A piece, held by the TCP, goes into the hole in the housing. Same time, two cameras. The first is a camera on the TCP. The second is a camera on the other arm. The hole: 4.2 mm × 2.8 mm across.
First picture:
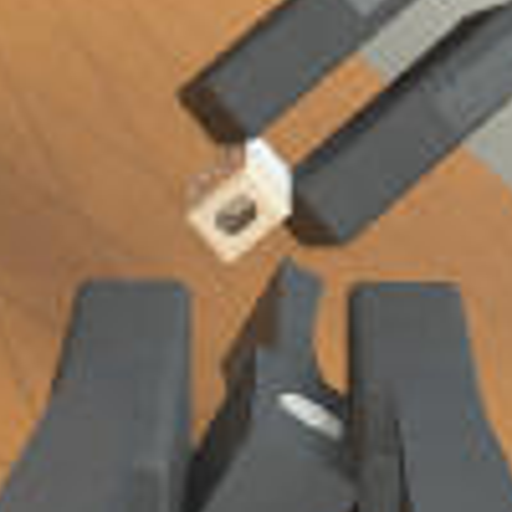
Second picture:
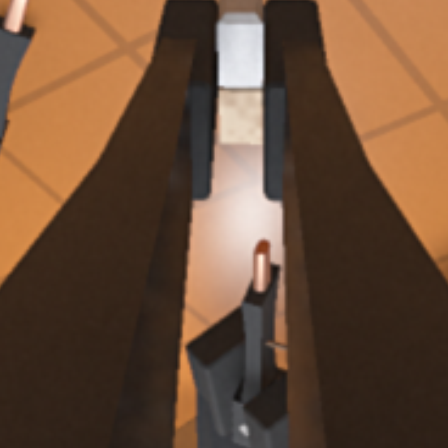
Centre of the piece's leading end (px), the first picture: x=273, y=294
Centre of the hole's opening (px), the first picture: x=236, y=216
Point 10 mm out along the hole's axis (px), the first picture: x=233, y=237
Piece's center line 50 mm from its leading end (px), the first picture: x=265, y=480
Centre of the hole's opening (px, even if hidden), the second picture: x=241, y=128
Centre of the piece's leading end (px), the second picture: x=262, y=247
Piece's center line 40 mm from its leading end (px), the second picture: x=259, y=378
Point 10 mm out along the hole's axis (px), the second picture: x=241, y=173
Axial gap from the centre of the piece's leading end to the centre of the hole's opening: 25.7 mm
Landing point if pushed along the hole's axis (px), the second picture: x=264, y=136
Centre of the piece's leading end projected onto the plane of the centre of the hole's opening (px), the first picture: x=275, y=232
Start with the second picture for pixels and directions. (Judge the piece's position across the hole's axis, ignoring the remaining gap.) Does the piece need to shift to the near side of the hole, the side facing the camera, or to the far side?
far
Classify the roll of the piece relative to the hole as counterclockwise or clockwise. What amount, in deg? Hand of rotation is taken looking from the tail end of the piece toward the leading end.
Can't tell exactly from this view: probably between 7 degrees counterclockwise and 37 degrees counterclockwise. I'd look again from closer, or from another side.
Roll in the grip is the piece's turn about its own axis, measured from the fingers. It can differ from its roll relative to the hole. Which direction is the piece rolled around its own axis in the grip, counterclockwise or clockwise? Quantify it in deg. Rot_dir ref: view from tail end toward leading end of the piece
Can't tell exactly from this view: probably between 46 degrees clockwise and 16 degrees clockwise. A closer look or another angle would help.
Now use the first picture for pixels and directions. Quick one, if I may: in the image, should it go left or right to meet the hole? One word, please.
left
